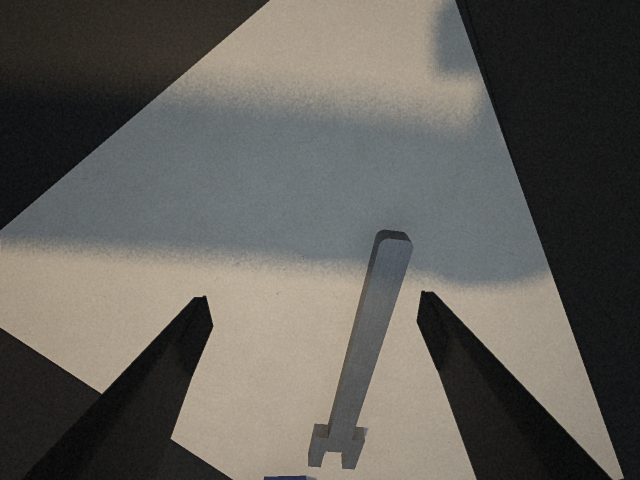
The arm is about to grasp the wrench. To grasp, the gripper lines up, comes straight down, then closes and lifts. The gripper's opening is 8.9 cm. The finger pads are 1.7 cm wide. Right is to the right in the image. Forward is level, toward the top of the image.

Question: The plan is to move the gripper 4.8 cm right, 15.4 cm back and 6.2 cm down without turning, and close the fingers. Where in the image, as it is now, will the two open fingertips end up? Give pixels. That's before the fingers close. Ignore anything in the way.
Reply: [320, 403] and [426, 400]

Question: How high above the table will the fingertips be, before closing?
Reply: 0.8 cm

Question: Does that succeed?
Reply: Yes.

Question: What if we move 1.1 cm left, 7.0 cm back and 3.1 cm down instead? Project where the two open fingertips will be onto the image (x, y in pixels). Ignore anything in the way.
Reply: [227, 366] and [369, 362]

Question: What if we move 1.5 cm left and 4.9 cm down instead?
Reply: [210, 254] and [367, 250]
